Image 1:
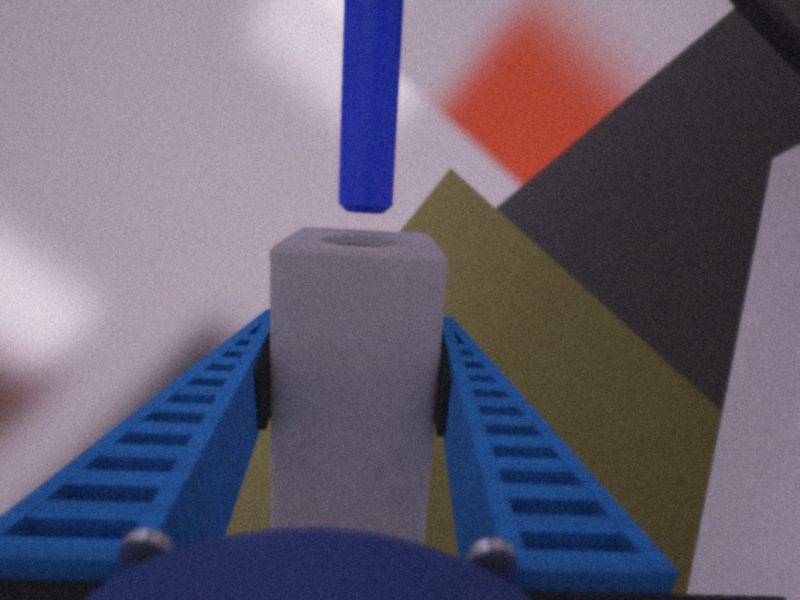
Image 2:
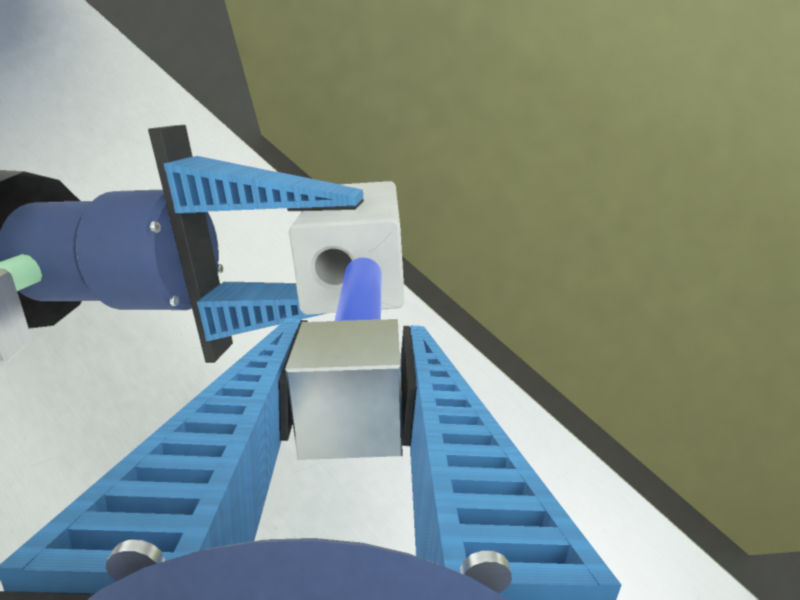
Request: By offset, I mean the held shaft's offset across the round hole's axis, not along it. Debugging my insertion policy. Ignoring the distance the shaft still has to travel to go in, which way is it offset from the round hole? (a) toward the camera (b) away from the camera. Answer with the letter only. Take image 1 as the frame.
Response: b
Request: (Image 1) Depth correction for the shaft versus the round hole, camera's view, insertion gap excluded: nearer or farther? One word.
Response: nearer
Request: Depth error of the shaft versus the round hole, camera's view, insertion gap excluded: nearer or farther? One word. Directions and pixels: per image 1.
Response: farther
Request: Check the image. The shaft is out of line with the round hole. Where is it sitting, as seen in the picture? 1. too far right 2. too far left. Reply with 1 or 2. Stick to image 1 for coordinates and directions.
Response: 1
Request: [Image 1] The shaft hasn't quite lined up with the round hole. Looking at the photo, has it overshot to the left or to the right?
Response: It has overshot to the right.
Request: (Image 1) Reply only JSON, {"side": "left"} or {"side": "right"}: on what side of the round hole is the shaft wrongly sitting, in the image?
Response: {"side": "right"}
